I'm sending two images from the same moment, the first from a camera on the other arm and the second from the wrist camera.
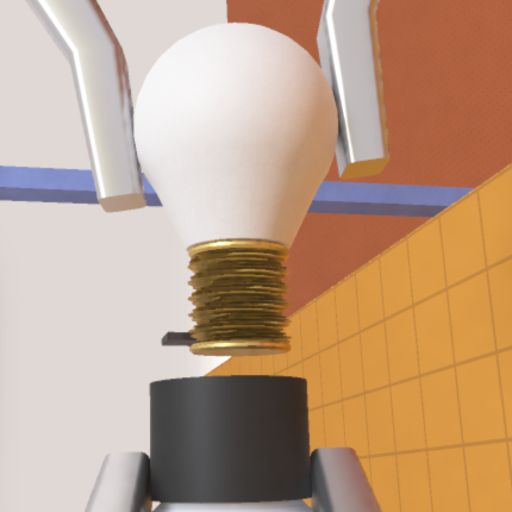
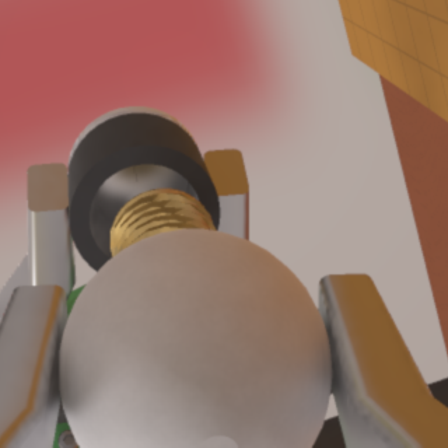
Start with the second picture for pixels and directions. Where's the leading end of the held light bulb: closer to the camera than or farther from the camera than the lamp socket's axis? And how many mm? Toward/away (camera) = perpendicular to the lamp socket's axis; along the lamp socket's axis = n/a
Farther, 1.4 mm
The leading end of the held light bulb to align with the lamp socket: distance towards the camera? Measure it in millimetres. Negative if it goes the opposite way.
1.4
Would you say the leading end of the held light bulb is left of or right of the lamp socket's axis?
Right
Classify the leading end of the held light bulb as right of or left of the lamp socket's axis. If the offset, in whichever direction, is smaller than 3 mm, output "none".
none
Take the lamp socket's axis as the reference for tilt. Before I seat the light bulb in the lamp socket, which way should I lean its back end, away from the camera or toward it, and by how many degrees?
Toward the camera, by 2.2 degrees.
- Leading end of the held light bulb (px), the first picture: (240, 352)
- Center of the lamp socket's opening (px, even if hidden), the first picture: (228, 382)
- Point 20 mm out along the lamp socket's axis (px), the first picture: (224, 260)
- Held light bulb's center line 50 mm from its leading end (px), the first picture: (233, 58)
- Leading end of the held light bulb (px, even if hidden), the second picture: (161, 233)
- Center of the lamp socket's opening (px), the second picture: (145, 217)
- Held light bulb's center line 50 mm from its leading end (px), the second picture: (210, 429)
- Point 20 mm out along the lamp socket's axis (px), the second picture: (157, 271)
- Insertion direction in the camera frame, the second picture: [-0.11, -0.27, 0.96]
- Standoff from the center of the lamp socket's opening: 4.6 mm
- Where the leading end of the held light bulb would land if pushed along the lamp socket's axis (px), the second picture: (158, 222)
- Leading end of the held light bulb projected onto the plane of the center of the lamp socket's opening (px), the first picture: (241, 381)
